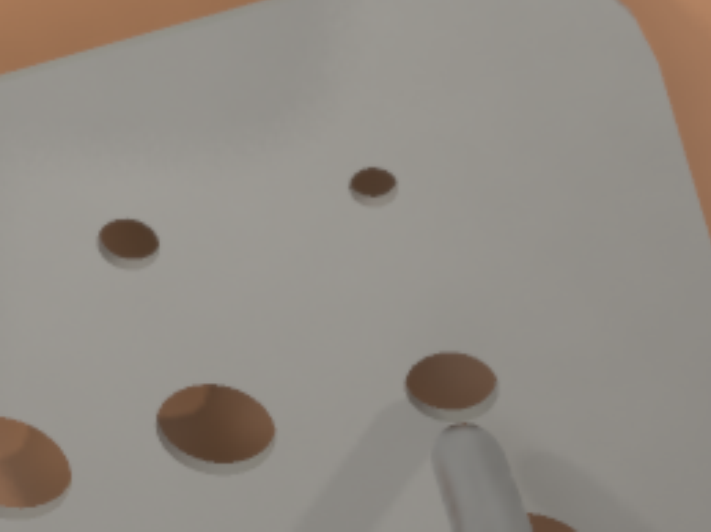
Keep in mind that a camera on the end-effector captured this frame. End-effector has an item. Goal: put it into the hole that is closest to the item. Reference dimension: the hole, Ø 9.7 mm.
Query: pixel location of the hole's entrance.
(451, 387)
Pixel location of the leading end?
(458, 431)
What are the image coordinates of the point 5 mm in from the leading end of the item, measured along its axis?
(472, 474)
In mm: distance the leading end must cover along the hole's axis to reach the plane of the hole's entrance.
6 mm
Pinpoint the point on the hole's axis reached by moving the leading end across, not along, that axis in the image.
(458, 431)
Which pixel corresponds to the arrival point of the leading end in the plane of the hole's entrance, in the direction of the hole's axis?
(451, 387)
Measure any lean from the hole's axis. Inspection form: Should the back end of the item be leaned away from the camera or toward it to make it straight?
The back end should be leaned 7° toward the camera.
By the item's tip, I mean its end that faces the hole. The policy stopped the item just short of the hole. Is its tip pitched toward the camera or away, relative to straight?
Its tip is pitched toward the camera.
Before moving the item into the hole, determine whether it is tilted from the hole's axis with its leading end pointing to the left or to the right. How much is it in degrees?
8° left
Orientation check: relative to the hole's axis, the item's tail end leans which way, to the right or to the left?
Right
